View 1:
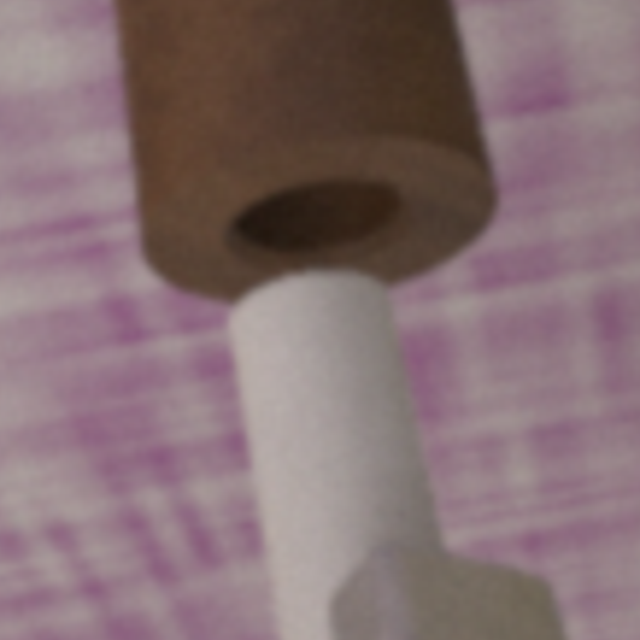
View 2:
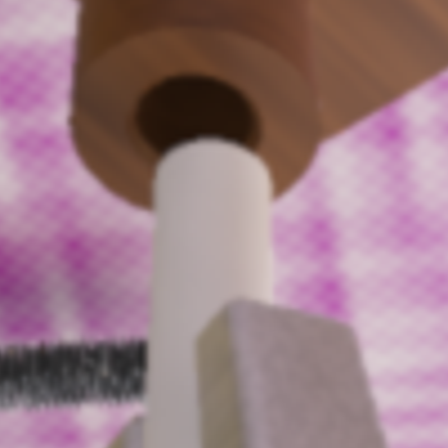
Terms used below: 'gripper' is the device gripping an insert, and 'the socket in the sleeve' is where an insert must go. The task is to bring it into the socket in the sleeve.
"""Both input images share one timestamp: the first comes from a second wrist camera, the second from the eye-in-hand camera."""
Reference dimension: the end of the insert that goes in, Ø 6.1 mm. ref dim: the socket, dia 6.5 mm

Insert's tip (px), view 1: [310, 312]
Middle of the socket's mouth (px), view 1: [320, 226]
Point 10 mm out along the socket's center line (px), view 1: [367, 496]
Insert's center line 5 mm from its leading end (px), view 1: [335, 447]
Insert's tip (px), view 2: [212, 182]
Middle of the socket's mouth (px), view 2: [194, 126]
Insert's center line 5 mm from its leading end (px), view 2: [211, 264]
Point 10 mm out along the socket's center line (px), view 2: [194, 279]
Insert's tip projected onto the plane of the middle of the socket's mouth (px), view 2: [211, 133]
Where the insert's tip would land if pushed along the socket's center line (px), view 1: [295, 224]
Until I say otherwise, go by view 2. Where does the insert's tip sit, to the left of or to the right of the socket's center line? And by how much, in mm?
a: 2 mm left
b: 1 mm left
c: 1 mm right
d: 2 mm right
c
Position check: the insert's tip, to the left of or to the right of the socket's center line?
Right
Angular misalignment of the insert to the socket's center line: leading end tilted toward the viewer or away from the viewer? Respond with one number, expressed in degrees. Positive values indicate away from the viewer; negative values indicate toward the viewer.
-3
